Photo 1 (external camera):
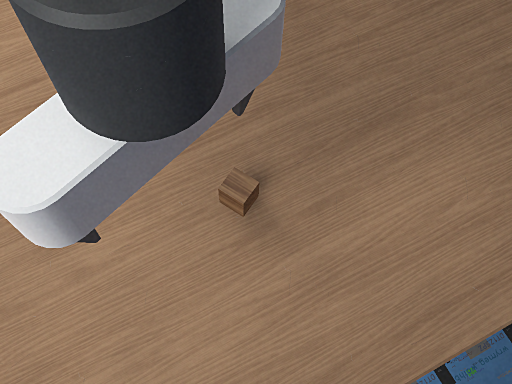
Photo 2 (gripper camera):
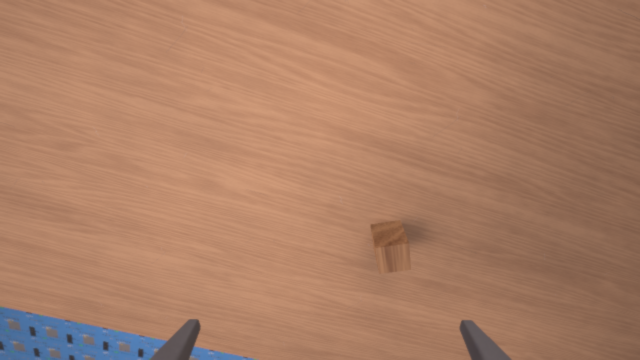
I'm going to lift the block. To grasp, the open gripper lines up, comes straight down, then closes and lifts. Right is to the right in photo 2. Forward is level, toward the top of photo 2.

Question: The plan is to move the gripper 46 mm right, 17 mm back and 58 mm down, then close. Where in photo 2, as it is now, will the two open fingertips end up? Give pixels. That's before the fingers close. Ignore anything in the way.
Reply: [312, 261] and [491, 261]

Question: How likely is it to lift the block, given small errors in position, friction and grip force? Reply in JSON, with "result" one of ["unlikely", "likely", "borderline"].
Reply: {"result": "borderline"}
